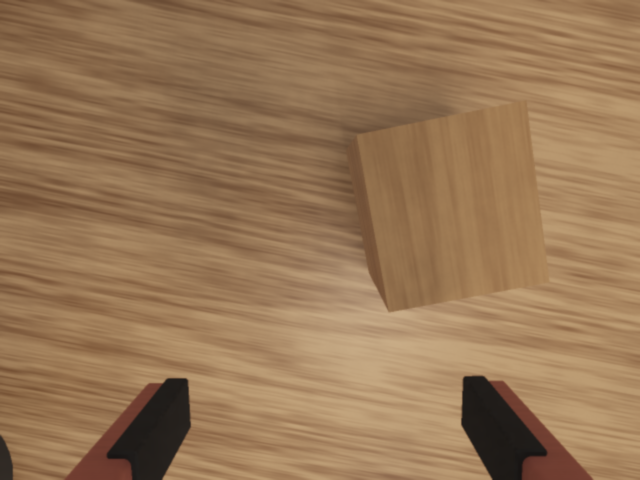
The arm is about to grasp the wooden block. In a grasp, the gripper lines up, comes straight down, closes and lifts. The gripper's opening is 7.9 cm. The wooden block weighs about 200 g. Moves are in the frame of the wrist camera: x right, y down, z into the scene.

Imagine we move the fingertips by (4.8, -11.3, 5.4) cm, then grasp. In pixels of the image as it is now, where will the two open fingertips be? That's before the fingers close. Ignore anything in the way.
(344, 83) and (533, 80)

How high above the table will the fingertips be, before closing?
5.1 cm

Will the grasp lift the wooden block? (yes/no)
no

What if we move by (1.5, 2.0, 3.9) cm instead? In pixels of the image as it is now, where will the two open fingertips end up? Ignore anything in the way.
(261, 415) and (466, 414)

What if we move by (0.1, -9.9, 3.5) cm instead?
(222, 103) and (433, 100)

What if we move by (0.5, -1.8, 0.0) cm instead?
(207, 342) and (478, 340)

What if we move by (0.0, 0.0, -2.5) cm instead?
(156, 444) and (497, 442)

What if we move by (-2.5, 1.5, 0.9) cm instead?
(119, 439) and (371, 438)
